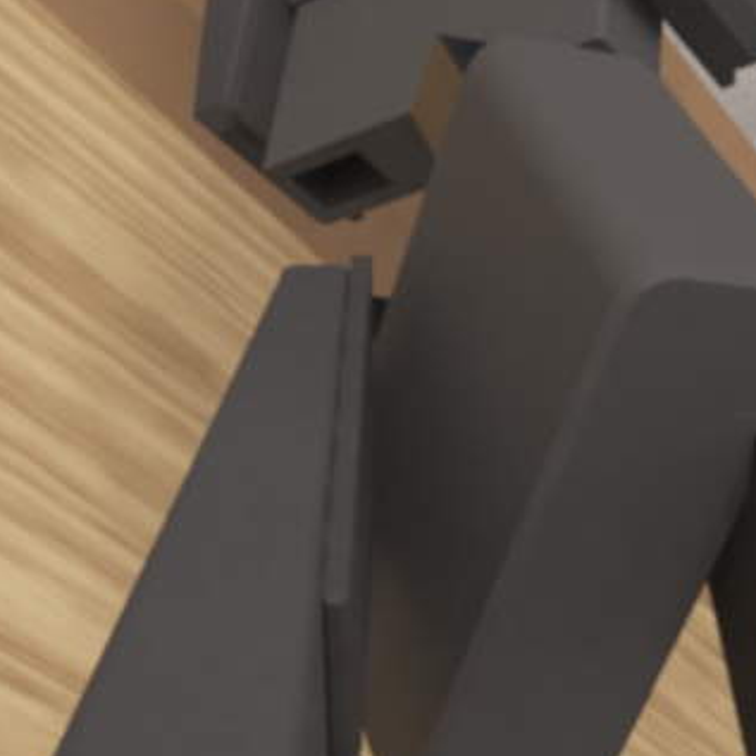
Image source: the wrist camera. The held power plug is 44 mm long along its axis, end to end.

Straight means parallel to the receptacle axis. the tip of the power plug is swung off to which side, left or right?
left
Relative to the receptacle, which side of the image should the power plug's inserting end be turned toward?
Right
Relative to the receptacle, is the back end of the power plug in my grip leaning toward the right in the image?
Yes
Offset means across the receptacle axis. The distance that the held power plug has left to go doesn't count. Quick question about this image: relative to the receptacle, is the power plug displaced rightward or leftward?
It's displaced leftward.
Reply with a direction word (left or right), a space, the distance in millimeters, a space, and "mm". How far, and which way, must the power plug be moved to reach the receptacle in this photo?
right 2.8 mm
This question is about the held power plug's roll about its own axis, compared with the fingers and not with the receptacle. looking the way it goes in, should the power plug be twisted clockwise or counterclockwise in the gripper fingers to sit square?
counterclockwise
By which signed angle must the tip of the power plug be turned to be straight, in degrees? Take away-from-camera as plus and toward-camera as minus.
-25°
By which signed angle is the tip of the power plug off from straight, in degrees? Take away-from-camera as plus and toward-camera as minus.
+25°
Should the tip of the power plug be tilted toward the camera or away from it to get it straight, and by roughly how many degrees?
Toward the camera, 25°
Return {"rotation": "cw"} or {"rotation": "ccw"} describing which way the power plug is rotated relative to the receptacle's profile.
{"rotation": "ccw"}
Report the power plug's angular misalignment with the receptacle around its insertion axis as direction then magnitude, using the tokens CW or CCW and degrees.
CCW 34
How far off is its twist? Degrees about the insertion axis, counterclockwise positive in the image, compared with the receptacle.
+34
